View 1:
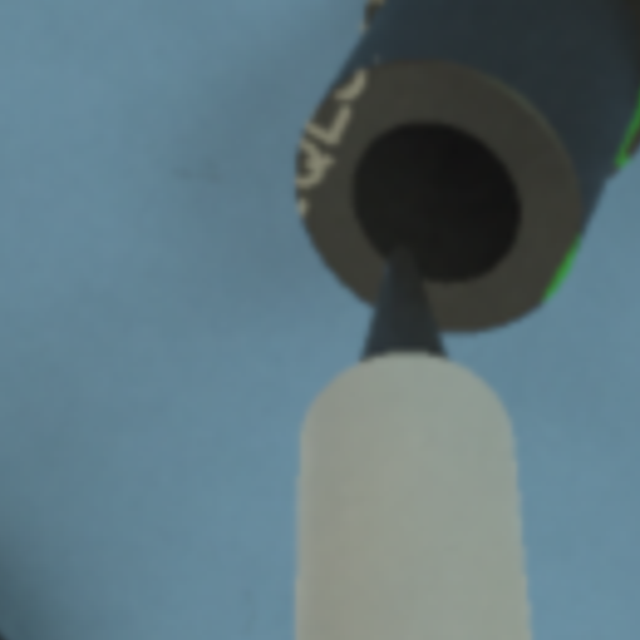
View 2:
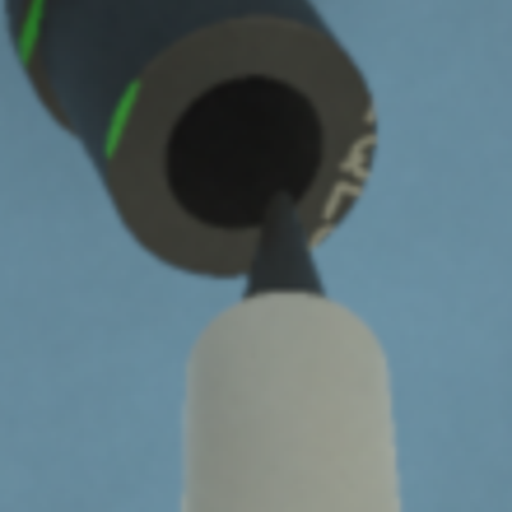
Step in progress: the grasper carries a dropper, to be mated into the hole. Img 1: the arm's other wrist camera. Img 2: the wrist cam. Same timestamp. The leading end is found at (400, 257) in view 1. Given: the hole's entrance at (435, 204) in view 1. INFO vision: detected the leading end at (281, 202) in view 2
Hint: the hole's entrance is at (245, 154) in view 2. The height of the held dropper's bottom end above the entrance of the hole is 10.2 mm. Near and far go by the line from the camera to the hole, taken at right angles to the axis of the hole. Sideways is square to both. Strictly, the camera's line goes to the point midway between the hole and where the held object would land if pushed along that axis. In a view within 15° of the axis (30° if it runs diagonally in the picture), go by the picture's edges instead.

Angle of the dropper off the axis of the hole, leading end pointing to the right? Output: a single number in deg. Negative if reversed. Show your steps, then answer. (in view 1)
Leading end at (400, 257)
50 mm back along its center line: (411, 589)
If it were straight, that would be at (230, 580)
The difference has a component of 163.5 px to the right
At about 13.18 px/mm, that's 163.5 / 13.18 = 12.4 mm
Its rear end leans asin(12.4 / 50) = 14° that way, so its leading end points to the left
So: -14

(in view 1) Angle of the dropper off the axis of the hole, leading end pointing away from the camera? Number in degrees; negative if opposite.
7
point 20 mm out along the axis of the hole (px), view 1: (378, 313)
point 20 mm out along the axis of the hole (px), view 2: (305, 252)
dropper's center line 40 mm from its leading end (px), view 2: (289, 441)
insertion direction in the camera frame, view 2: [-0.32, -0.65, 0.69]
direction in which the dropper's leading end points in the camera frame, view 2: [-0.04, -0.68, 0.73]
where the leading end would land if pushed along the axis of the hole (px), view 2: (251, 153)
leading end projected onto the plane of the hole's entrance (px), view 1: (429, 203)
